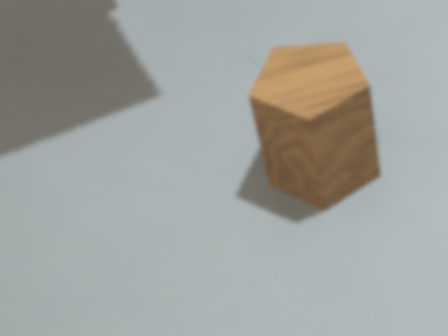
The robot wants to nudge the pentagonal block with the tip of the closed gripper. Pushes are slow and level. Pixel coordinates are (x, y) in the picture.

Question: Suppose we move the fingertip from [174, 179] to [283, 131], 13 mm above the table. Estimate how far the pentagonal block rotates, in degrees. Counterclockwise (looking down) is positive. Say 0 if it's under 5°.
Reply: -18
